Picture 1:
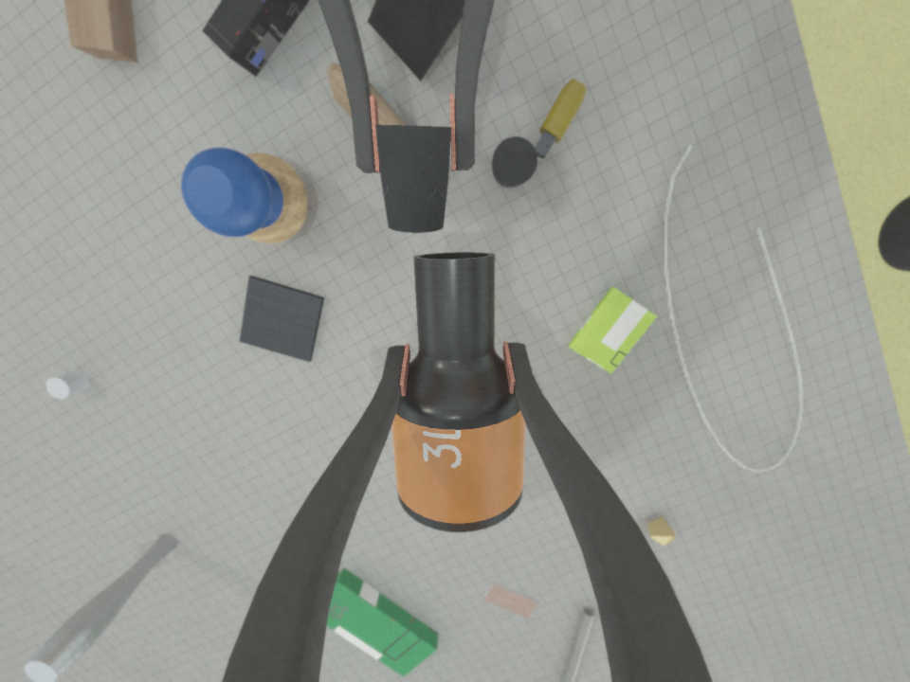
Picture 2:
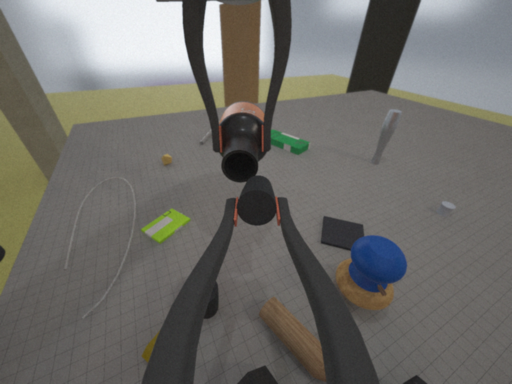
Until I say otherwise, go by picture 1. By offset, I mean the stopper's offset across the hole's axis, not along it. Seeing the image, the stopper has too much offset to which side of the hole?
The left
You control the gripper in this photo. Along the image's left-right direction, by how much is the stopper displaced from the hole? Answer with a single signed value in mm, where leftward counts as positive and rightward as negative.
+13 mm
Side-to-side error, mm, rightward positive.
-13 mm
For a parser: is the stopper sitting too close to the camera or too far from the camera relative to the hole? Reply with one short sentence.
It is too far from the camera.
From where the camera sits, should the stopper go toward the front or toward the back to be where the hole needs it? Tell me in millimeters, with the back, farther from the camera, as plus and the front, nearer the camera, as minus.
-13 mm
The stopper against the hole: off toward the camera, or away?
away
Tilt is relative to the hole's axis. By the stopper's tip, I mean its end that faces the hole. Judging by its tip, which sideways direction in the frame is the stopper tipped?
Left
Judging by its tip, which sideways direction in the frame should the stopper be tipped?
Right
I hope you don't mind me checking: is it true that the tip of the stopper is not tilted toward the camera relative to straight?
Yes
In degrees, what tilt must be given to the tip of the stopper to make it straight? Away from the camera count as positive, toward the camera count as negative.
-11°
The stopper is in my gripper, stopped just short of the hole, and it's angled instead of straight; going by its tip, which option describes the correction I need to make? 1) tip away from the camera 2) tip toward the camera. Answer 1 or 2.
2
